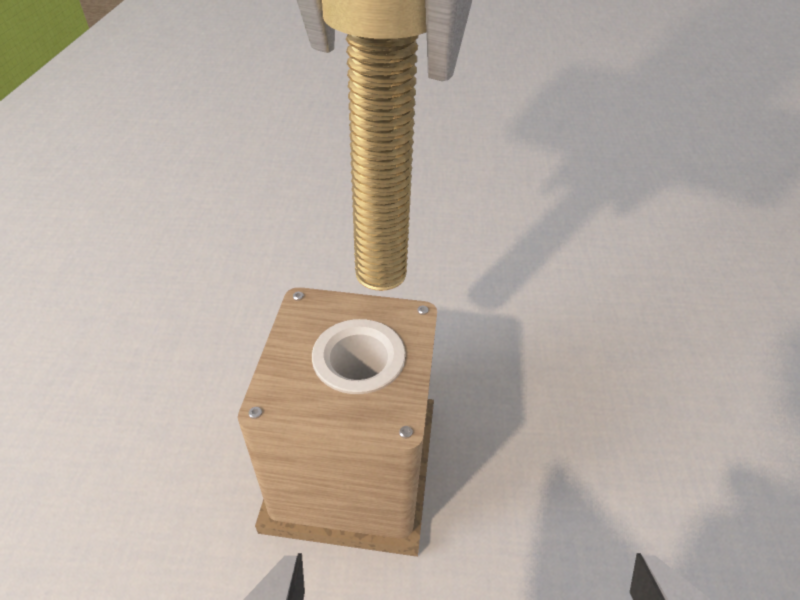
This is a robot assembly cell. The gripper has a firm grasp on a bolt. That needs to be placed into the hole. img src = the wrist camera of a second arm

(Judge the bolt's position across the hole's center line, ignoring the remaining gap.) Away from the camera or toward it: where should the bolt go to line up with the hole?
Toward it
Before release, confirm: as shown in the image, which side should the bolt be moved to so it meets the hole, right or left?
Left
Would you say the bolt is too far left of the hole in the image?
No
